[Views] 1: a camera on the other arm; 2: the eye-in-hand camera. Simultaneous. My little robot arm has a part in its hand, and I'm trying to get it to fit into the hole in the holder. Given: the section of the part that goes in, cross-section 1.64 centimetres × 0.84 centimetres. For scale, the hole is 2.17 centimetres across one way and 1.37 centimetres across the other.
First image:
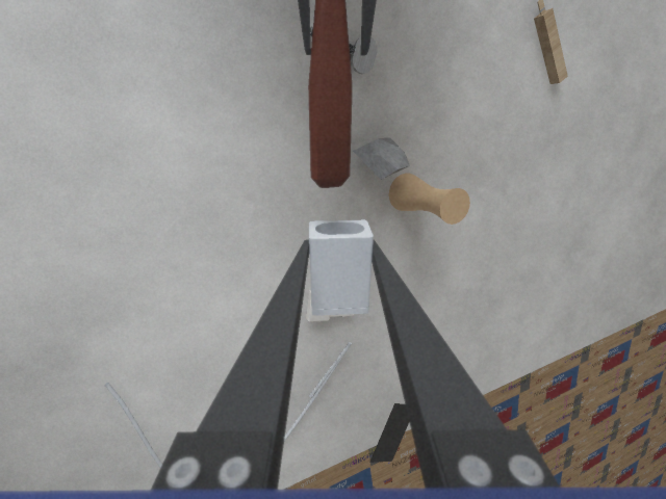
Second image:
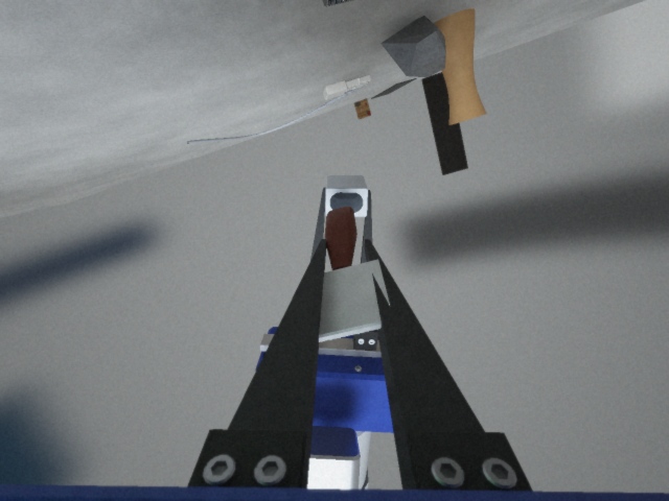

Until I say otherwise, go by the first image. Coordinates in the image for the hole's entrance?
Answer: (339,228)
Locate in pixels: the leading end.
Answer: (330,185)
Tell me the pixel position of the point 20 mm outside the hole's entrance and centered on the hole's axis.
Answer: (340,183)
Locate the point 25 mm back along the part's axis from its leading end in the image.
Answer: (330,121)
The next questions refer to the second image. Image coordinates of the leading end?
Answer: (340,212)
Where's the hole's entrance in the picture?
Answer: (346,202)
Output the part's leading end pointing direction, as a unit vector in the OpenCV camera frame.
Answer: [0.01, -0.41, 0.91]
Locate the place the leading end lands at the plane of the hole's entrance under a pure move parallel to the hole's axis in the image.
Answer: (340,203)
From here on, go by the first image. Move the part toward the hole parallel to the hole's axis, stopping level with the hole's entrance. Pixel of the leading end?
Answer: (330,229)
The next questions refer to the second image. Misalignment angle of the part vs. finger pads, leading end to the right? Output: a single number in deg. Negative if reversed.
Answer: 0
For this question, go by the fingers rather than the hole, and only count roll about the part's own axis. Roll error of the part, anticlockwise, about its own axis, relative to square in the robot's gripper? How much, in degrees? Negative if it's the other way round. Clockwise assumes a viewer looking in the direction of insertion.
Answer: +16
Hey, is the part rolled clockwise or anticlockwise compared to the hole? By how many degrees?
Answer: 16° anticlockwise
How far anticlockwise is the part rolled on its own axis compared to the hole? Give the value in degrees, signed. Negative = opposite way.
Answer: +16
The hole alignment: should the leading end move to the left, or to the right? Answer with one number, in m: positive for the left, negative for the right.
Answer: -0.004
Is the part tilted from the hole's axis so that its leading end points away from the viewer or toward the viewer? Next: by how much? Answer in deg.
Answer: 0°
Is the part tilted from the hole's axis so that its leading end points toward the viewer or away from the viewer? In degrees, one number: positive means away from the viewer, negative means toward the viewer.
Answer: 0
